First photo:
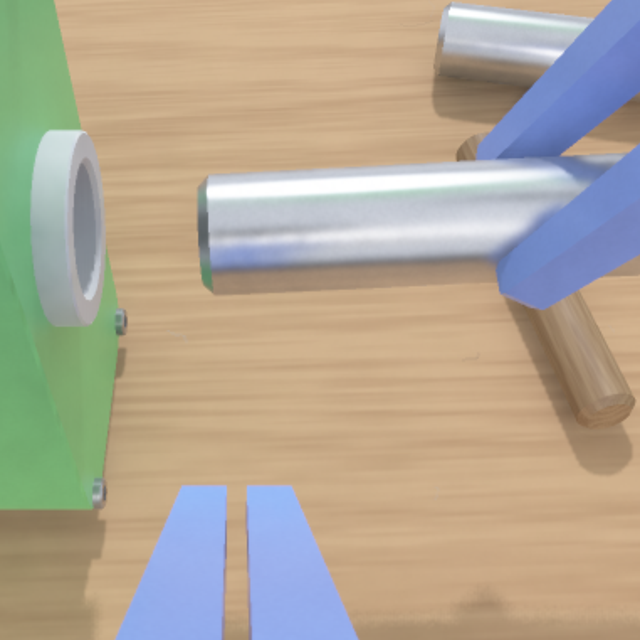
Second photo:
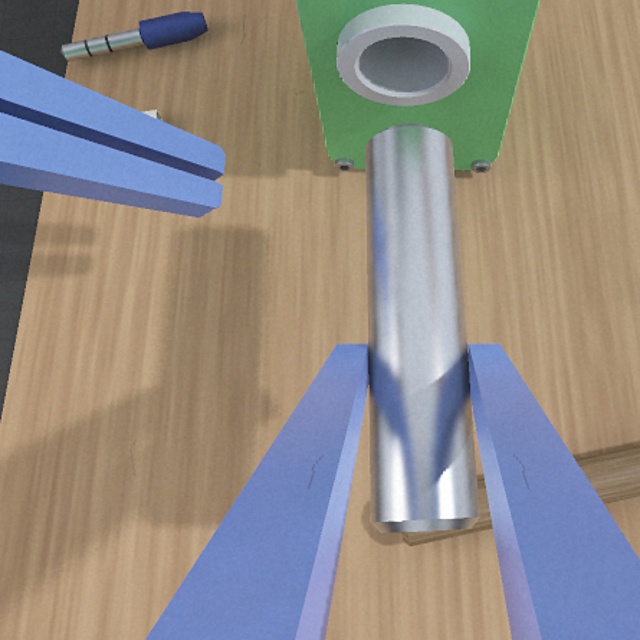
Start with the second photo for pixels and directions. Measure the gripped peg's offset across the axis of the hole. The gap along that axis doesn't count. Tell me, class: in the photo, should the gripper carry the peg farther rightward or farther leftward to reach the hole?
It should carry it farther leftward.
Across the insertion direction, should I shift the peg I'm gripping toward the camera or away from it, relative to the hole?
I should shift it toward the camera.
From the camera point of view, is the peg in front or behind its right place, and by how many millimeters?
Behind, 3.5 mm
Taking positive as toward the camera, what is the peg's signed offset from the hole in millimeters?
-3.5 mm
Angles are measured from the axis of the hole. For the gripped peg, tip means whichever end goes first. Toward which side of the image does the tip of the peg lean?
Left
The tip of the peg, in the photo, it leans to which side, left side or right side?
left
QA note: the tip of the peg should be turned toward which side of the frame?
Right
